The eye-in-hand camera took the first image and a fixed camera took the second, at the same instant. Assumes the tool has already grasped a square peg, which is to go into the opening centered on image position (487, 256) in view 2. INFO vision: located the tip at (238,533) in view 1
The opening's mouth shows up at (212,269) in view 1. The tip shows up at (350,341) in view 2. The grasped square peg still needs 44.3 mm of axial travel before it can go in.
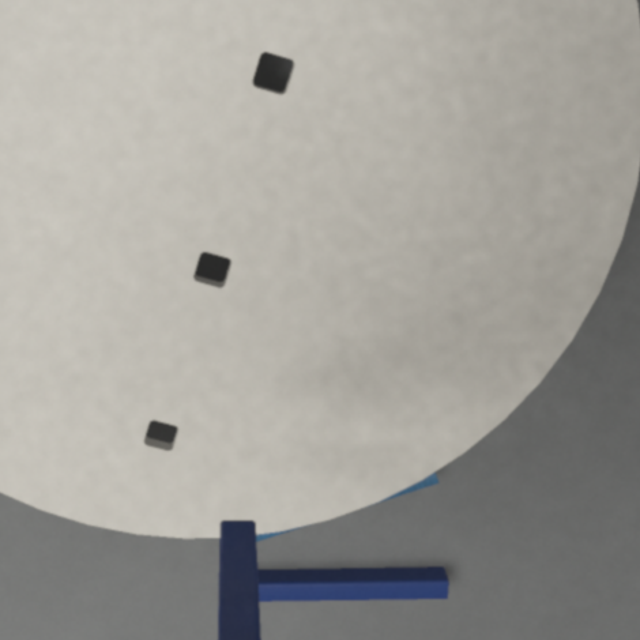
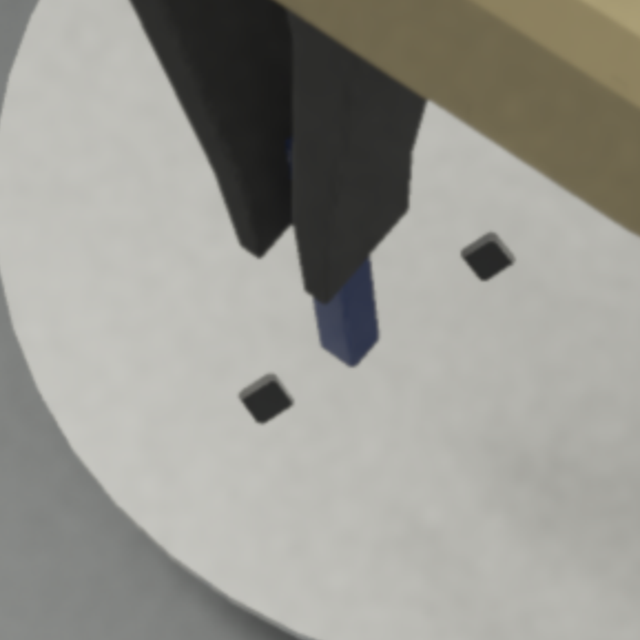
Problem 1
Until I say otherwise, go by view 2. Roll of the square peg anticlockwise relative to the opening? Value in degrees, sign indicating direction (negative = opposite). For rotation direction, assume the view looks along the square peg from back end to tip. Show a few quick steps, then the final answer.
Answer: Across its tip, its midline runs from (335,358) to (364,324)
Matched to the opening, that would run from (330,353) to (369,328)
So it's rolled about 17° anticlockwise
Answer: 17
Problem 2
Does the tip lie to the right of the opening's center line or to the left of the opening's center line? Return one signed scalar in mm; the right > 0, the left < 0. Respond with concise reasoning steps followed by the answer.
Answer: Tip at (350,341), opening at (487,256)
Gap along the axis ≈ 44.3 mm
Pushed straight in, it lands at (365,445)
Its miss has a component of 136.5 px to the left
Scale that way ≈ 5.56 px/mm
Offset = 136.5 / 5.56 = 24.6 mm
Answer: -24.6
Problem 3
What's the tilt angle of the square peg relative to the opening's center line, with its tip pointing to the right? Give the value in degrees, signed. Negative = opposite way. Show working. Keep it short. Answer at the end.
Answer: Tip at (350,341)
10 mm back along its center line: (346,314)
If it were straight, that would be at (345,314)
The difference has a component of 0.2 px to the right
At about 6.42 px/mm, that's 0.2 / 6.42 = 0.0 mm
Its back end leans asin(0.0 / 10) = 0° that way
Answer: 0
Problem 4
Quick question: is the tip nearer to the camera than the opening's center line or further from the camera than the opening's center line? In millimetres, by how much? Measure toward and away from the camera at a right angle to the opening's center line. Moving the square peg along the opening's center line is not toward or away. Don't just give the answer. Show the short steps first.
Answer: View 2: tip at (350,341), opening at (487,256)
View 1: tip at (238,533), opening at (212,269)
Let g be the gap along the axis, d the offset away from view 2's camera, and s the offset to the right in view 2
s ≈ -24.5 mm
In view 2 it looks -13.0 mm out along the axis: 0.45 g + 0.89 d + 0.06 s = -13.0
In view 1 it looks 55.0 mm out along the axis: 0.35 g - 0.64 d - 0.68 s = 55.0
Solving: g = 44.6 mm, d = -35.5 mm
Answer: Nearer, 35.5 mm
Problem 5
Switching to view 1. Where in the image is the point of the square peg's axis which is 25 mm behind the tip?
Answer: (239,623)
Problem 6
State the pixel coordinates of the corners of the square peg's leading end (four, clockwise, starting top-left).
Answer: (219,519), (255,519), (255,548), (220,548)
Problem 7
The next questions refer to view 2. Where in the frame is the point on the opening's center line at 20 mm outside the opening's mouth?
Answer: (486,204)
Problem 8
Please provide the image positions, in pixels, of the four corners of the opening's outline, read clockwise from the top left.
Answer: (457,252), (493,229), (518,260), (482,284)
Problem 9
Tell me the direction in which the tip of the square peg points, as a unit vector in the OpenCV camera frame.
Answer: [0.04, 0.40, 0.92]
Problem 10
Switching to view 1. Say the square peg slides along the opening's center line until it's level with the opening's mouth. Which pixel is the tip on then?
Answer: (236,423)
